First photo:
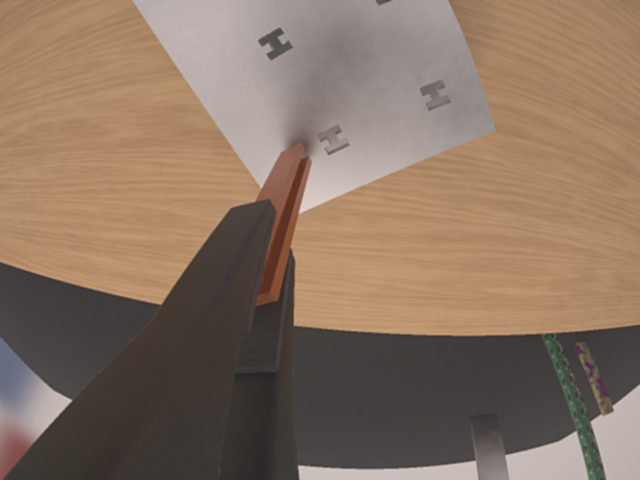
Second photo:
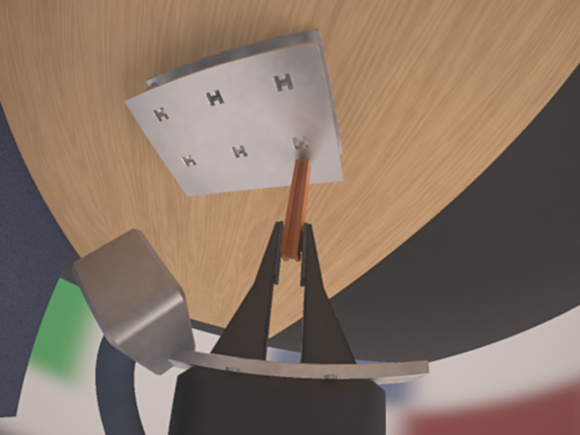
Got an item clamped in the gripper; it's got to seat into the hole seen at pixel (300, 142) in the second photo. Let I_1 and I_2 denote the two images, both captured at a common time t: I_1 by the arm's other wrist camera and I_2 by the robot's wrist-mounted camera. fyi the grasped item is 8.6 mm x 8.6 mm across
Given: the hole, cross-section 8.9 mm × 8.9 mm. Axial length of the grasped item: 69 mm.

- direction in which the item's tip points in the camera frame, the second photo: [0.13, -0.79, 0.60]
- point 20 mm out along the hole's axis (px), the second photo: (297, 164)
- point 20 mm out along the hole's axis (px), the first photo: (331, 160)
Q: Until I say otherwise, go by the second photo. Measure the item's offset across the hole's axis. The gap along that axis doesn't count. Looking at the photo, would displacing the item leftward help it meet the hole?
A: Yes
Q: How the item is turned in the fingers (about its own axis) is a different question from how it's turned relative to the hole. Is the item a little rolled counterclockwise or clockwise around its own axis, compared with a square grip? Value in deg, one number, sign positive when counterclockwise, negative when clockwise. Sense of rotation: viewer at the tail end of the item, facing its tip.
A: 12.8
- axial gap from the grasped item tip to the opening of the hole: 2 mm
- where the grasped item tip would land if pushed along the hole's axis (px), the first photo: (297, 154)
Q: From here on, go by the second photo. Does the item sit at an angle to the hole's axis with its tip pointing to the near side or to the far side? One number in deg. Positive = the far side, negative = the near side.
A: -0.3
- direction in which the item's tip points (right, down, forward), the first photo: [0.08, -0.60, 0.80]
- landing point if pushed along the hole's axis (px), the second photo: (303, 161)
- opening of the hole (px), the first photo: (333, 140)
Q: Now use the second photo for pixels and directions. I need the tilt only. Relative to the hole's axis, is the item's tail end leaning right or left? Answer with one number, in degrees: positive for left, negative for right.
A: 0.2
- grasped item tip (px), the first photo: (296, 156)
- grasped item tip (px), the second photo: (303, 163)
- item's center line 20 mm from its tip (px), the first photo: (287, 179)
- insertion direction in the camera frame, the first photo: [0.07, -0.60, 0.80]
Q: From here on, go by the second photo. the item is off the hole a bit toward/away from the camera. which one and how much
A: away, 14 mm
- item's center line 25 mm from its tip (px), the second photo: (299, 191)
